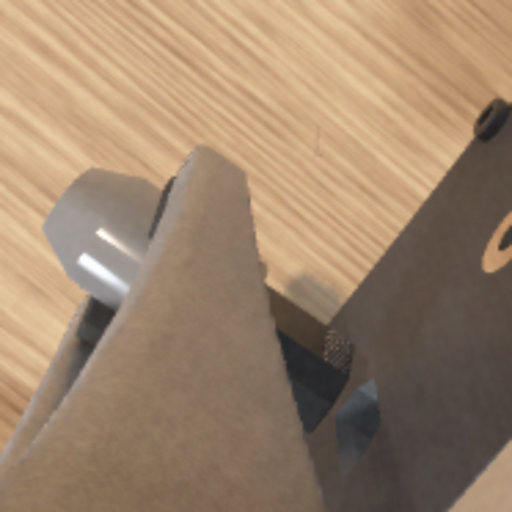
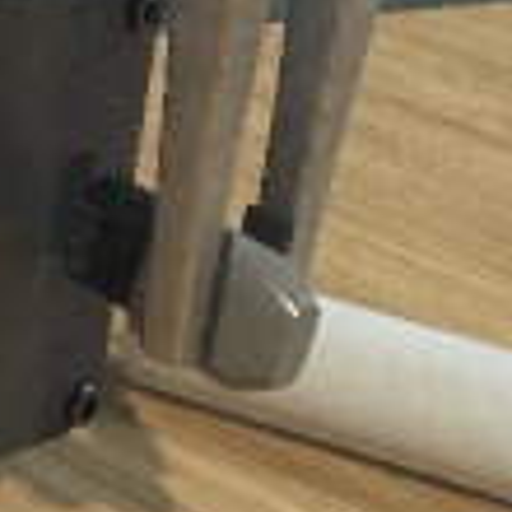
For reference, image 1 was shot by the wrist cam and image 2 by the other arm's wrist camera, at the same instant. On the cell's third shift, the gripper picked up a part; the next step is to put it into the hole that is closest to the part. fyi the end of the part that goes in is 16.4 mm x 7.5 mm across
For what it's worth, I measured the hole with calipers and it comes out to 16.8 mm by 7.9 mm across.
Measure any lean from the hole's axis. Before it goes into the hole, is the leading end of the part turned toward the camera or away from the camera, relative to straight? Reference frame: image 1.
toward
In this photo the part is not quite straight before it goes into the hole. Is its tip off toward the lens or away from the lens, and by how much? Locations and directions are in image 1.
Toward the lens, 8°
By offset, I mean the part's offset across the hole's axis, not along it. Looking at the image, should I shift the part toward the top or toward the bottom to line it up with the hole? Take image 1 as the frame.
Shift it toward the bottom of the image.
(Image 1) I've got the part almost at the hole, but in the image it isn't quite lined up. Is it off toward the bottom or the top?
top
